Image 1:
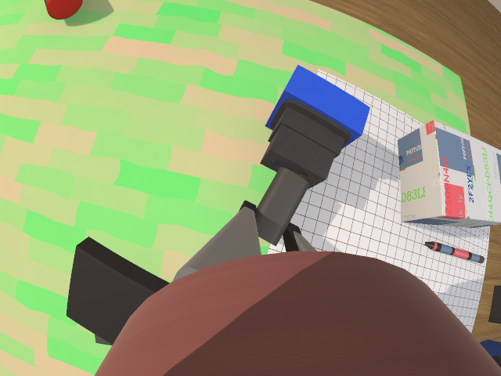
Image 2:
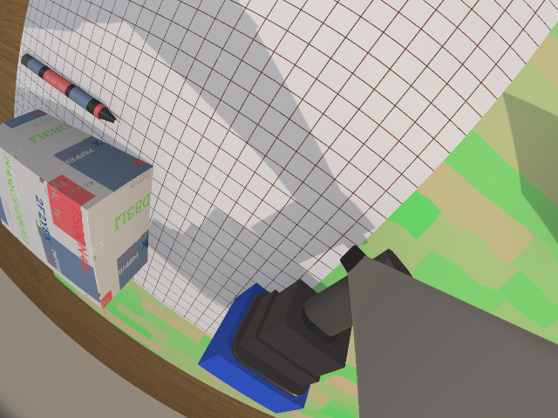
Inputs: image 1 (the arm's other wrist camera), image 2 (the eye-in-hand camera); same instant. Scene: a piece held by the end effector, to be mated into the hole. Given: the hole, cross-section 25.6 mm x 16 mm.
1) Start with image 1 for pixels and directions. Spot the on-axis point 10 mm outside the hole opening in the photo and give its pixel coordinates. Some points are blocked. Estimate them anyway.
(285, 184)

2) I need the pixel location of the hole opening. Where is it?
(291, 171)

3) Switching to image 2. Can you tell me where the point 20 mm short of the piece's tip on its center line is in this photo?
(355, 298)

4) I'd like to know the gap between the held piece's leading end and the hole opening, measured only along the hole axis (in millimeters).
2.3

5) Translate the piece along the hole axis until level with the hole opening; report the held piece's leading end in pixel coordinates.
(317, 319)

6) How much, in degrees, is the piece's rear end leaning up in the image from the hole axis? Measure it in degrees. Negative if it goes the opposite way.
0

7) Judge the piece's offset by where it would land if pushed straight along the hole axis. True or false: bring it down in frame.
True

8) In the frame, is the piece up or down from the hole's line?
It's up from the line in the frame.

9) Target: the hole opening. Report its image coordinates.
(322, 323)

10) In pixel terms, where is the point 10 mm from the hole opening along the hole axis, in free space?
(337, 315)

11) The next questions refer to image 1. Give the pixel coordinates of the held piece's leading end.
(294, 176)

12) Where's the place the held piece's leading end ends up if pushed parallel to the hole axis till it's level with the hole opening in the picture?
(295, 173)

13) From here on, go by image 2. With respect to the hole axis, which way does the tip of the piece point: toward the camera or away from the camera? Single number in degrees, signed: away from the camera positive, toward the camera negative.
-7

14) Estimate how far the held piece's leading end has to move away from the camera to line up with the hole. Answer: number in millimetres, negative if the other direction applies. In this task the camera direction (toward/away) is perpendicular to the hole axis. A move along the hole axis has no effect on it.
2.4

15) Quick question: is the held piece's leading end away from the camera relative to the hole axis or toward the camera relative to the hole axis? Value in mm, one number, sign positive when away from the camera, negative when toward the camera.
-2.4

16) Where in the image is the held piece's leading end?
(320, 317)

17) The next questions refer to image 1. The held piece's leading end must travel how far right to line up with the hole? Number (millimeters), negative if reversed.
-3.6
